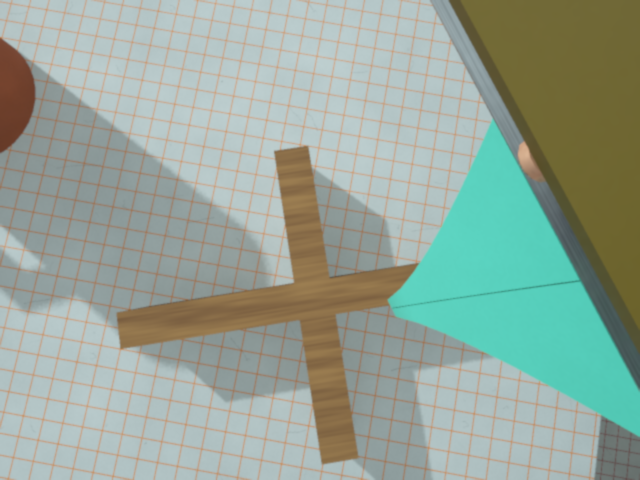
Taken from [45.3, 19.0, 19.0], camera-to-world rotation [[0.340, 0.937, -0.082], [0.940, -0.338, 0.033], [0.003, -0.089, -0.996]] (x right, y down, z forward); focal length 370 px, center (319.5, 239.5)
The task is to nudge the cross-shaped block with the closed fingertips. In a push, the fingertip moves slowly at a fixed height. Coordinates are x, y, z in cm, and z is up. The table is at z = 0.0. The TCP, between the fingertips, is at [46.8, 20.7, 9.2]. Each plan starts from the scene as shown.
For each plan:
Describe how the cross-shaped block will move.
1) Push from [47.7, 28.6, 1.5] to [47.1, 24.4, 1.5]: It slides along with almost no turn.
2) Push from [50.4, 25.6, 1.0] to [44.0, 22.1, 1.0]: It slides, and turns counterclockwise by about 35° (seen from above).
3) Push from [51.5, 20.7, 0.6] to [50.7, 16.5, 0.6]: It slides, and turns clockwise by about 15° (seen from above).
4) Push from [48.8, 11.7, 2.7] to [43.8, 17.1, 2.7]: It slides, and turns clockwise by about 25° (seen from above).
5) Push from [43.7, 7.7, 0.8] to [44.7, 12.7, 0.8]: It slides along with almost no turn.
